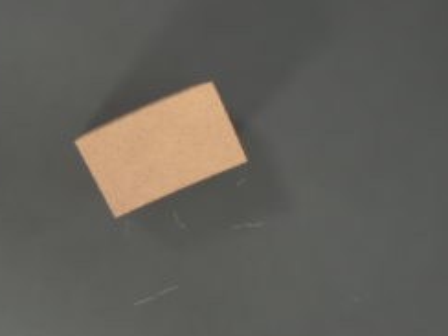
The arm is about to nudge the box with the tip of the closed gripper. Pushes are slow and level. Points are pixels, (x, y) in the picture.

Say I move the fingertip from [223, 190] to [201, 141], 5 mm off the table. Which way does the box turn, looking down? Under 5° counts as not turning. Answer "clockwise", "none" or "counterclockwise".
counterclockwise
